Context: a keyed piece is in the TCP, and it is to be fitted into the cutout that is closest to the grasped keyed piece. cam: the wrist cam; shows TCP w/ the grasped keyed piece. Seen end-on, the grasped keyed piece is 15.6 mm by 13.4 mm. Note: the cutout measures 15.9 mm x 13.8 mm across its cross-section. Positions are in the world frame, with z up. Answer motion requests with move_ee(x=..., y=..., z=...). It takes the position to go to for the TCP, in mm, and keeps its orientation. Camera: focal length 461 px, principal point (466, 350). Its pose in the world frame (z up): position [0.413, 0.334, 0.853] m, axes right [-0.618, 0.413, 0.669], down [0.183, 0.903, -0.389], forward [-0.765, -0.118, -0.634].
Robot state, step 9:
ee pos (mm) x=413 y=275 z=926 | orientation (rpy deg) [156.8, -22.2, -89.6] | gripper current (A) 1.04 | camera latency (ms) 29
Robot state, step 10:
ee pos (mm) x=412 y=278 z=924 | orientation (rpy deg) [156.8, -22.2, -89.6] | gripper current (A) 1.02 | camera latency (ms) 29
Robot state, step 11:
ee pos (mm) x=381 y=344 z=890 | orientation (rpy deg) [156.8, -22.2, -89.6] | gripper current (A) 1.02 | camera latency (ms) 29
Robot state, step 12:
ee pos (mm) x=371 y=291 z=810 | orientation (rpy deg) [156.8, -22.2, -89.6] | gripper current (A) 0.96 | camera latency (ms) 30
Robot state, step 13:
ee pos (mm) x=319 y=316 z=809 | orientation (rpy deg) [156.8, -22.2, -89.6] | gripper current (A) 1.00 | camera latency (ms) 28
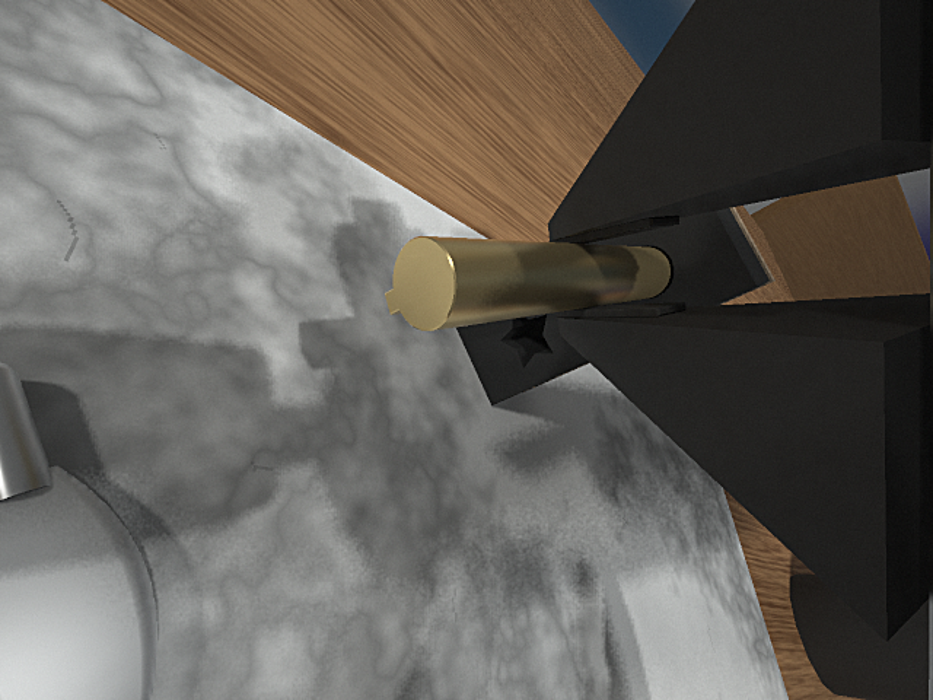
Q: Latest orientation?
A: [156.8, -22.2, -89.6]
